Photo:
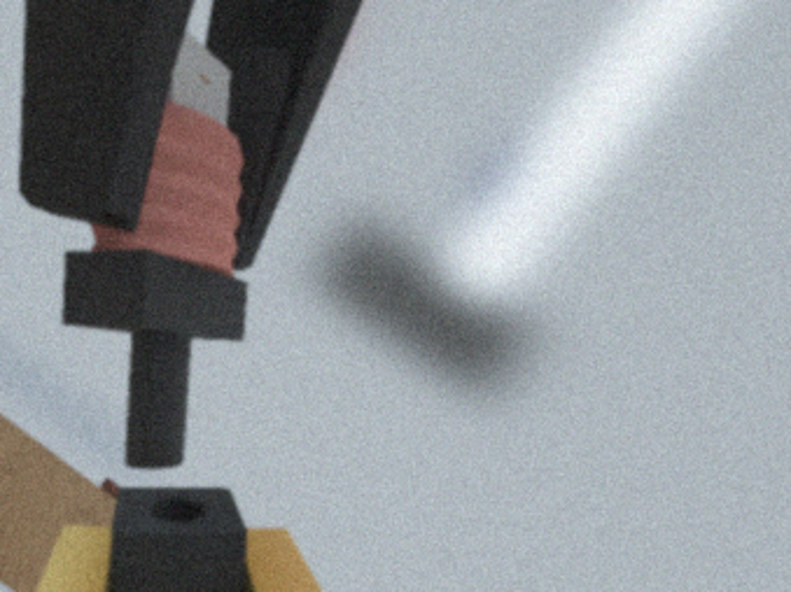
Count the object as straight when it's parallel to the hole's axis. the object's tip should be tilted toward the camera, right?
no

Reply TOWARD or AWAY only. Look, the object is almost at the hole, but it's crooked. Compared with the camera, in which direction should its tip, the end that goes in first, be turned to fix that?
AWAY

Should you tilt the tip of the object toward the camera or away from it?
away

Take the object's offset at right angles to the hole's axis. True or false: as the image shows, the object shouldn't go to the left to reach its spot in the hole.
True

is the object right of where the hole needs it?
no

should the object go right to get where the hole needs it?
yes

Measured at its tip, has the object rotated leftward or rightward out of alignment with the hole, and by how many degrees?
Leftward, 3°

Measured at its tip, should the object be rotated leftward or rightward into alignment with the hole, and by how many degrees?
Rightward, 3°
